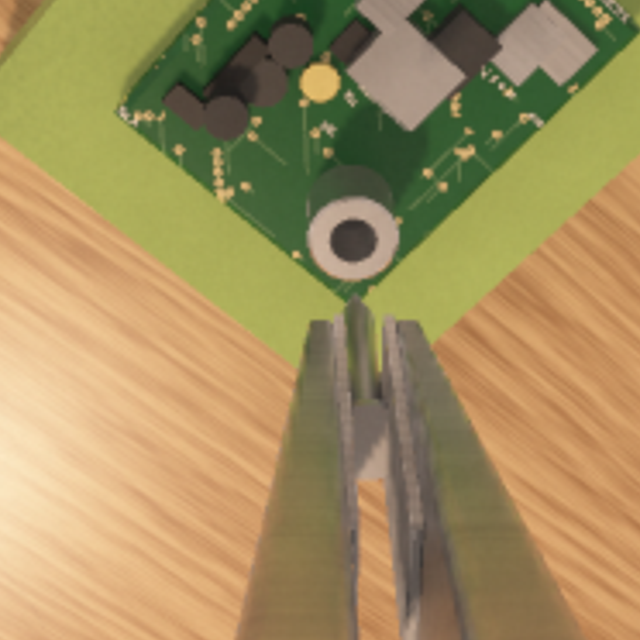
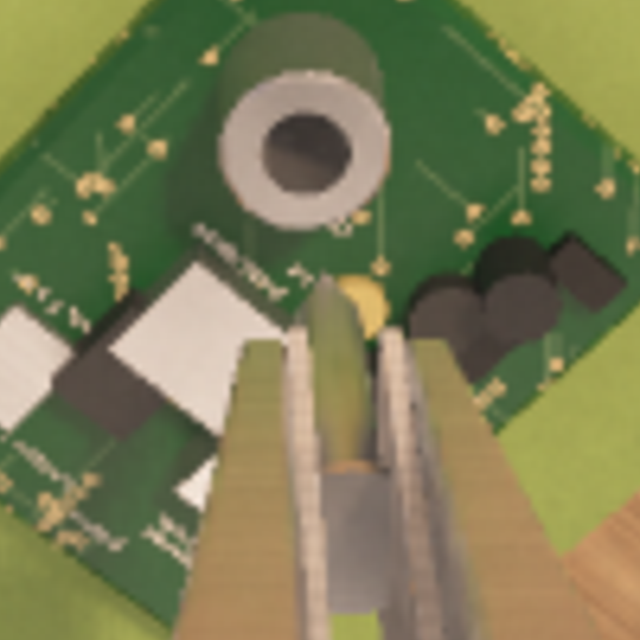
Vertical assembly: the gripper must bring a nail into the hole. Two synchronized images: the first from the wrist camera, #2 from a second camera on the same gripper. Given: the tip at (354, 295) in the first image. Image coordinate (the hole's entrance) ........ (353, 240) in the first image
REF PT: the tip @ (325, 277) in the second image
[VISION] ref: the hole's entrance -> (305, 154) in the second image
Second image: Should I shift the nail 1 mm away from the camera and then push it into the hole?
No. That move goes the wrong way. Move the nail 1 mm towards the camera. Then slide it straight in.

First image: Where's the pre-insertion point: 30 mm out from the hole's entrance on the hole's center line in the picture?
(365, 365)

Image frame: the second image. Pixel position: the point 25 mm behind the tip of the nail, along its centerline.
(346, 498)

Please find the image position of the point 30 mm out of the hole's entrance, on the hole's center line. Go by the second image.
(325, 380)

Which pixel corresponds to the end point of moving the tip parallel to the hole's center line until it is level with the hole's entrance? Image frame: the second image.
(314, 165)

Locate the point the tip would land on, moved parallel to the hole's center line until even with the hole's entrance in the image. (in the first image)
(348, 234)
